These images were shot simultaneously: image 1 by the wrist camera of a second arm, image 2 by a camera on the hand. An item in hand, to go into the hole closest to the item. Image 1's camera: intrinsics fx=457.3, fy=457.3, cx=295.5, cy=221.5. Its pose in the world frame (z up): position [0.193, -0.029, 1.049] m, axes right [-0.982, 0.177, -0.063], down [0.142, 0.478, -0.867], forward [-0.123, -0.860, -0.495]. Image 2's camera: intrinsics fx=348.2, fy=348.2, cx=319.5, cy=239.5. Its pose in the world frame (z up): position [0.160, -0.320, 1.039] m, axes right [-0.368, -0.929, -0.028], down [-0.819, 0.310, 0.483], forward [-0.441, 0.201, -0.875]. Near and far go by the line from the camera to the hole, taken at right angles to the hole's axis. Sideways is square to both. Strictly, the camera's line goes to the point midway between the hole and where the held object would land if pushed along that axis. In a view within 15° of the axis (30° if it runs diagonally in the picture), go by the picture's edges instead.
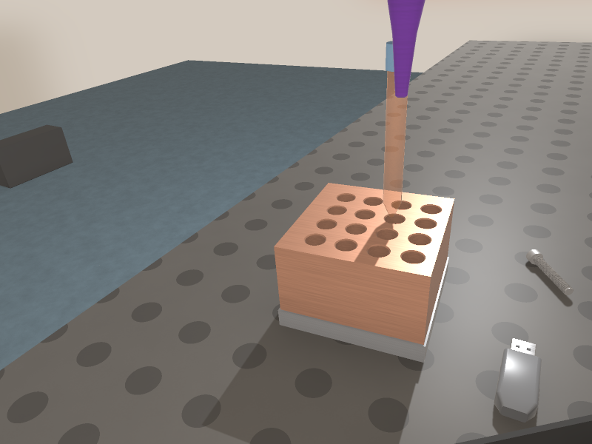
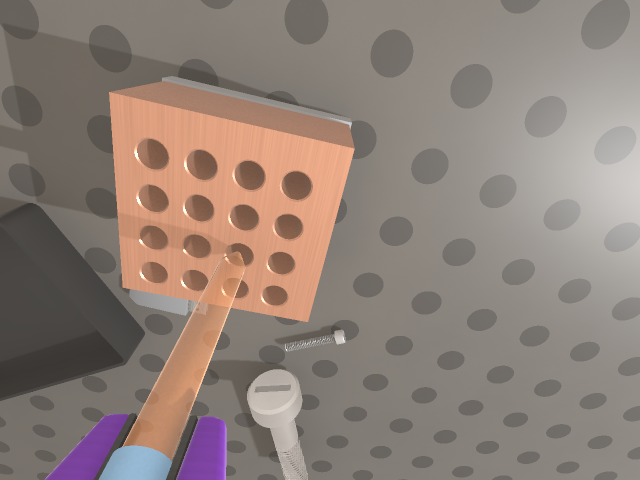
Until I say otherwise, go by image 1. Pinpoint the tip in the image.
[391, 216]

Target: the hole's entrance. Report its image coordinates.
[394, 218]

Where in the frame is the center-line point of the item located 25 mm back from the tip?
[393, 177]

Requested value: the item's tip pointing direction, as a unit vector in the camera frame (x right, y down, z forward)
[0.06, 0.87, 0.49]

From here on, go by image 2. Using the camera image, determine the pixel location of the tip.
[237, 254]

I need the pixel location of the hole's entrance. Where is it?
[239, 255]

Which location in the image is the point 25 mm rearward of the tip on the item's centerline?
[221, 290]

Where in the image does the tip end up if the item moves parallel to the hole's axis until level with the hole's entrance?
[238, 252]

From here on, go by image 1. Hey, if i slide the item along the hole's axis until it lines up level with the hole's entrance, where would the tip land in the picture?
[391, 218]

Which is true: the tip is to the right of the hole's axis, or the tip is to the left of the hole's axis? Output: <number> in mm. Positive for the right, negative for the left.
-1.9

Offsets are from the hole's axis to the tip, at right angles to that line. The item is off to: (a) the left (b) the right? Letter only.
a

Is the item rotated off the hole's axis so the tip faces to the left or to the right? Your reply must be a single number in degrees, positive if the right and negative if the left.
0.0

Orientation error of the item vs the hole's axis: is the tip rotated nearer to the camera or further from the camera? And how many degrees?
0.0°
